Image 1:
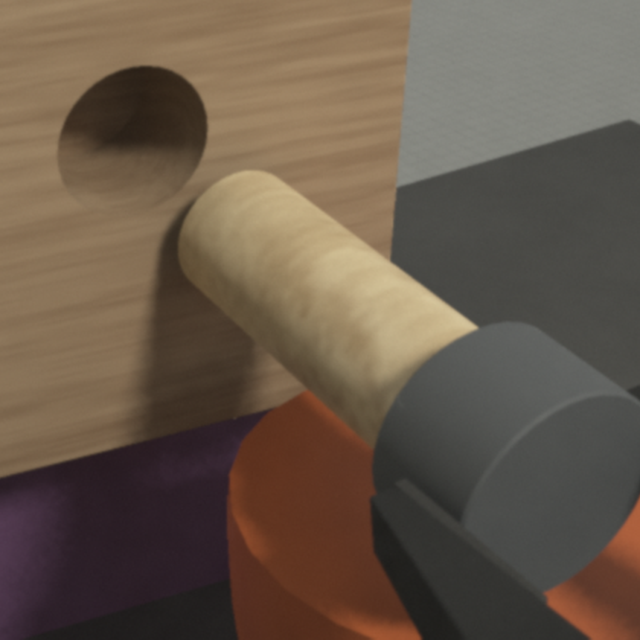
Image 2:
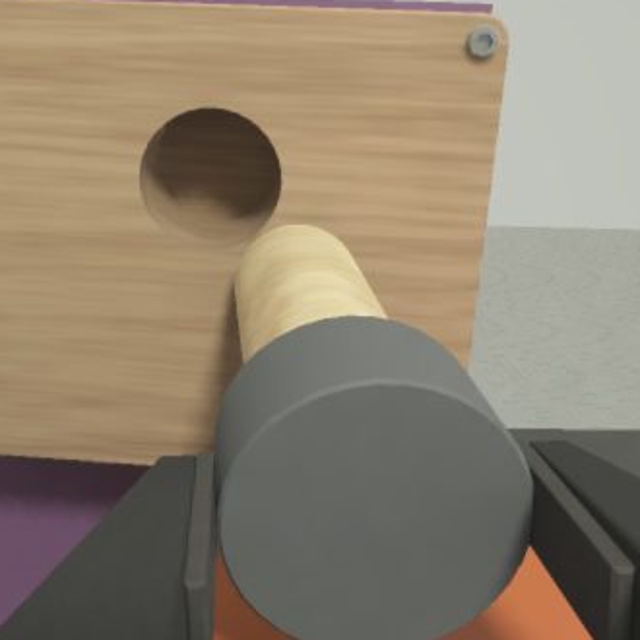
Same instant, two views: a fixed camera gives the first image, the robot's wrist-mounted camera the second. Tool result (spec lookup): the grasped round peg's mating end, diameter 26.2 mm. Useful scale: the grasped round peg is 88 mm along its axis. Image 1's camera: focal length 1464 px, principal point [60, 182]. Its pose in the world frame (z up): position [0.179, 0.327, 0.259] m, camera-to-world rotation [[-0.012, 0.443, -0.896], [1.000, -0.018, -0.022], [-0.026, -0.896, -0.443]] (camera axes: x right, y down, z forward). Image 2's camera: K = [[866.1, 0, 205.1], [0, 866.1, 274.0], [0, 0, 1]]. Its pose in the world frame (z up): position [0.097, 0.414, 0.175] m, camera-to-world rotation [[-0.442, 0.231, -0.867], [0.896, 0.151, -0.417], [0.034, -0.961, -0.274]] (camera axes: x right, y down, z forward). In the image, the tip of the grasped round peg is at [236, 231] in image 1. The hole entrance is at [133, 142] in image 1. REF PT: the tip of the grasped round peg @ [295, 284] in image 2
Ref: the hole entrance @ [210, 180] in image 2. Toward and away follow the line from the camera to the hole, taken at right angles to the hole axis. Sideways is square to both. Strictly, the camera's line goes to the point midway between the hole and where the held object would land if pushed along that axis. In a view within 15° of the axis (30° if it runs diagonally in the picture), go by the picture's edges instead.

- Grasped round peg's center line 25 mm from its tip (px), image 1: [310, 293]
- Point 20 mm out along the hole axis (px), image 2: [201, 197]
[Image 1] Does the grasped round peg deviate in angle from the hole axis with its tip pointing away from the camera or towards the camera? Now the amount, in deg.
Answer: 5.0 deg towards
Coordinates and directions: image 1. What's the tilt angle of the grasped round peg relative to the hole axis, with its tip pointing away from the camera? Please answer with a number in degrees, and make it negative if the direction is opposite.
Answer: -5.0
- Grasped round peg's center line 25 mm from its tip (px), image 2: [310, 327]
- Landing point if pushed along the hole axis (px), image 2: [295, 277]
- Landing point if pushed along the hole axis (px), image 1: [225, 220]
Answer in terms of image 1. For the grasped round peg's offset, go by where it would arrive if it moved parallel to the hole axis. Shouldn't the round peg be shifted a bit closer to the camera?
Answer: Yes
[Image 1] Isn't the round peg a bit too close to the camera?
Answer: No
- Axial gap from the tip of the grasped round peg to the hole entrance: 5 mm
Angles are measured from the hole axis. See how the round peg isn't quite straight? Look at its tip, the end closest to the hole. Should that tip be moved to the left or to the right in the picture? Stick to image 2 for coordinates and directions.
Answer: Right
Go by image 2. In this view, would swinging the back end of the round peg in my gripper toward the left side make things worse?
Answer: No
